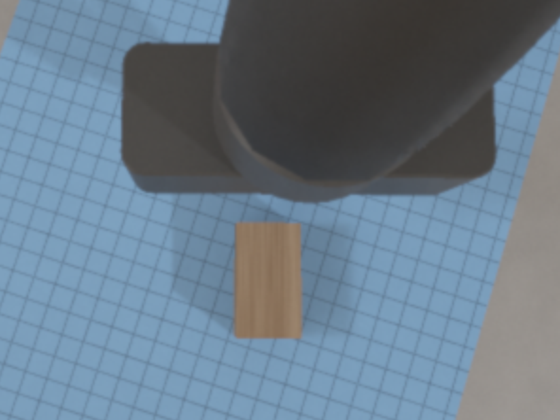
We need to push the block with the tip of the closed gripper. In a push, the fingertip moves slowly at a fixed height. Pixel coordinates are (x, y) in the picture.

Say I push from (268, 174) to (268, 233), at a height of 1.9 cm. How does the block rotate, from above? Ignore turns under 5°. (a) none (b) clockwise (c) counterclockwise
a
